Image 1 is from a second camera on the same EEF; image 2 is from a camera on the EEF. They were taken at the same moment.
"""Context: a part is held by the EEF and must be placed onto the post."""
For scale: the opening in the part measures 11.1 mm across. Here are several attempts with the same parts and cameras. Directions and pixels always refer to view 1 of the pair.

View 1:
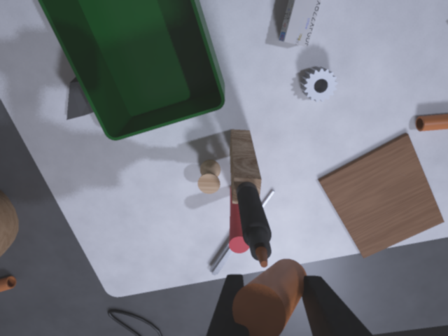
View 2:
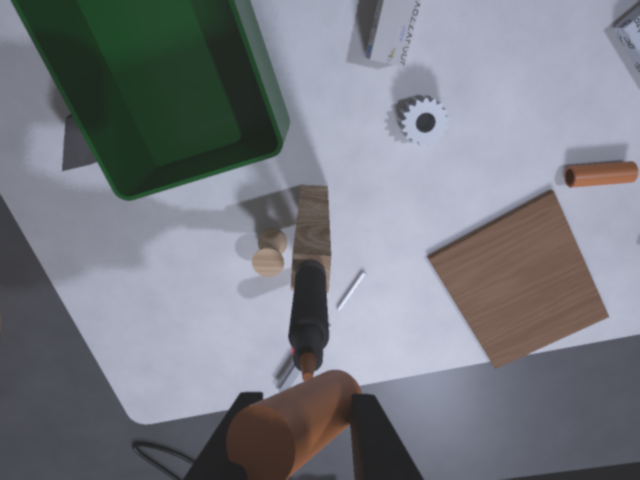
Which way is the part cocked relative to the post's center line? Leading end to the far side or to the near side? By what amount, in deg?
Far side, 28.0 deg
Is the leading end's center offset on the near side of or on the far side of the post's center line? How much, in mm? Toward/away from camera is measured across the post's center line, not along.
Far side, 3 mm
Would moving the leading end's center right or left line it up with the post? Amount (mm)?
Left, 8 mm
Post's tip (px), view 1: [264, 264]
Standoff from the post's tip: 9 mm

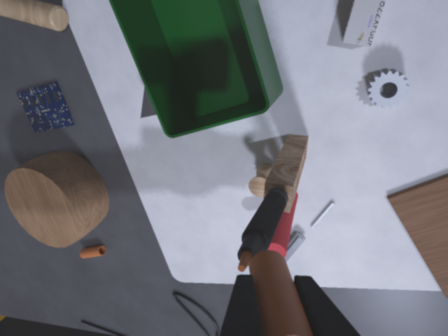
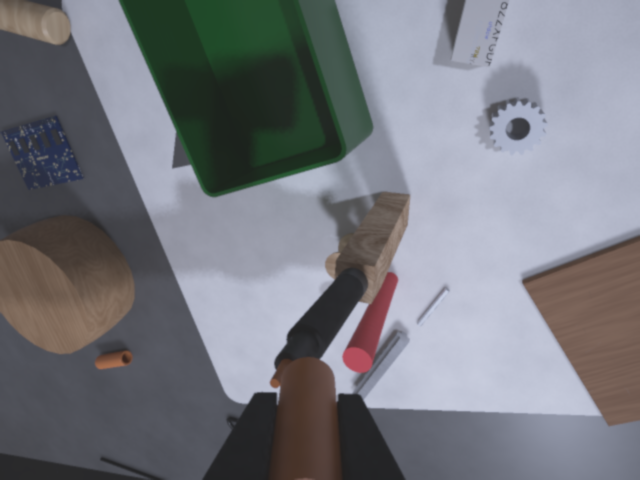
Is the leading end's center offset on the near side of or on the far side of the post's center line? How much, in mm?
Near side, 8 mm
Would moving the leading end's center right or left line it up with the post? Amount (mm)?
Left, 9 mm
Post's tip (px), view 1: [241, 268]
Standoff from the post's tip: 3 mm

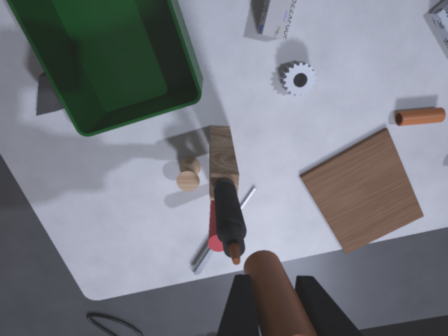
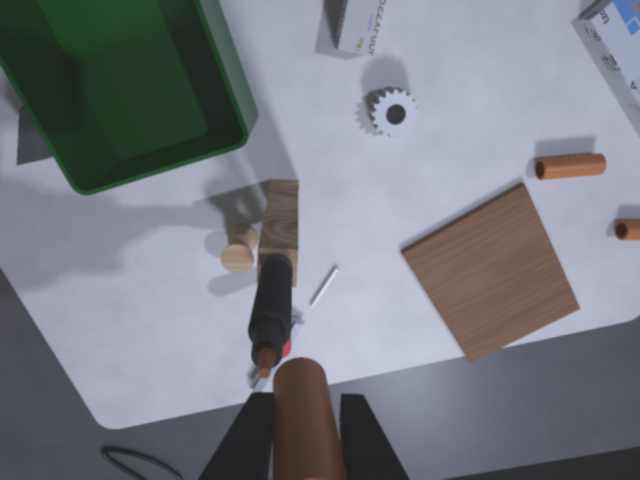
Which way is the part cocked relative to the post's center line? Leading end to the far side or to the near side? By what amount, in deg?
Near side, 0.7 deg
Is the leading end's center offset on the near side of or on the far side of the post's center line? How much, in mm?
Far side, 3 mm
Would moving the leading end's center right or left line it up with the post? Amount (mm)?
Left, 9 mm
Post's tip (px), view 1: [236, 261]
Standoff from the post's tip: 2 mm

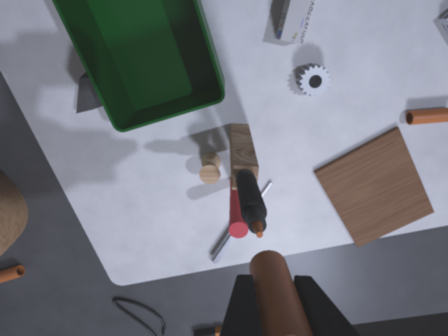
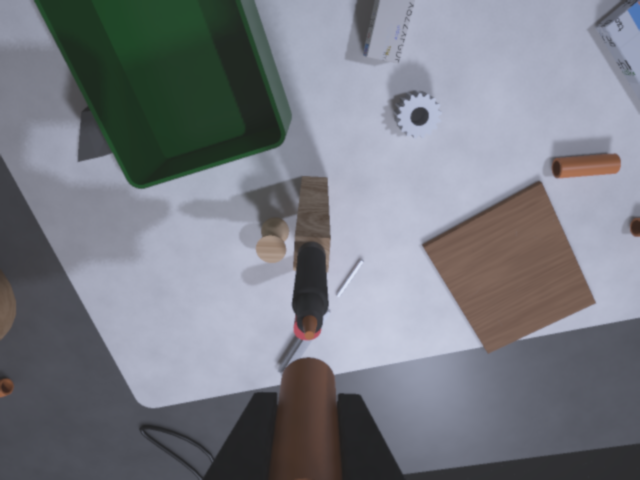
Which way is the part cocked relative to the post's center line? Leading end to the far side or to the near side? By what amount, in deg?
0.0 deg
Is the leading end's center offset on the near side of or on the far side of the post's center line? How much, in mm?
0 mm
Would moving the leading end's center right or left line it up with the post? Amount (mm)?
0 mm
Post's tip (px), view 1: [259, 234]
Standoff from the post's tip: 25 mm

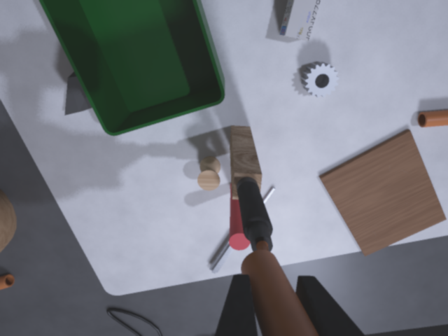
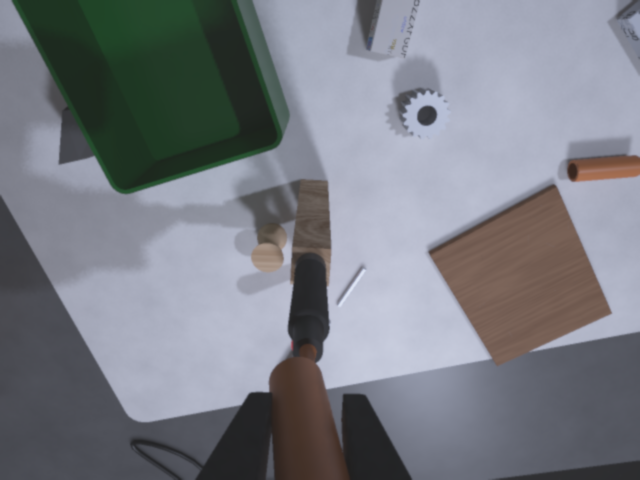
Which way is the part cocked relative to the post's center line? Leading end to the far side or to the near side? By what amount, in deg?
Near side, 2.9 deg
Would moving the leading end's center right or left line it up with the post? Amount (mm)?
Right, 3 mm
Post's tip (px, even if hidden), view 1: [265, 258]
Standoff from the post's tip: 5 mm
